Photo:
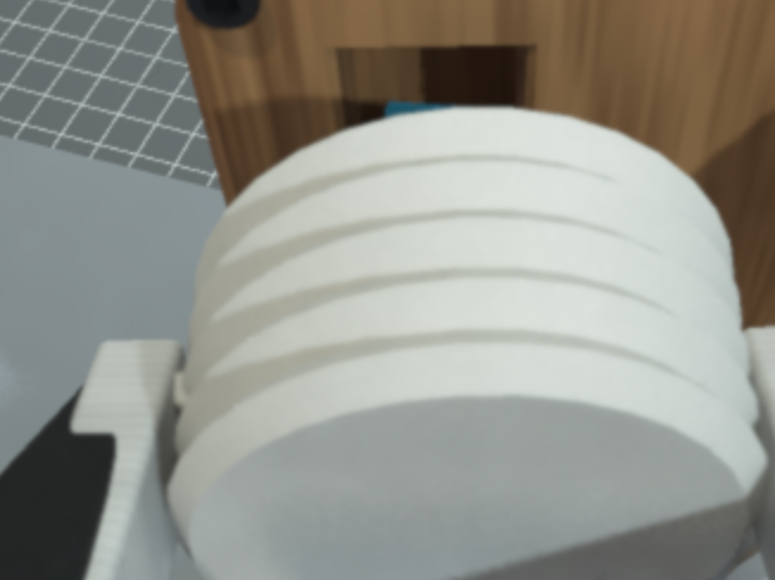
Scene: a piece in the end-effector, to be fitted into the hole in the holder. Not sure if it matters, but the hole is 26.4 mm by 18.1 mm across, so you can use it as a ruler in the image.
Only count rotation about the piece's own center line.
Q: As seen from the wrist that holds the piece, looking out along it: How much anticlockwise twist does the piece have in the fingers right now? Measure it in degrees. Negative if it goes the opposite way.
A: -8
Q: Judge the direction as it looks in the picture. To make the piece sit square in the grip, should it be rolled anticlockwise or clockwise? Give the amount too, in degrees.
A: 8° anticlockwise
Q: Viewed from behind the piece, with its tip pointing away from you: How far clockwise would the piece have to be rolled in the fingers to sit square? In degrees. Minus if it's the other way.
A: -8
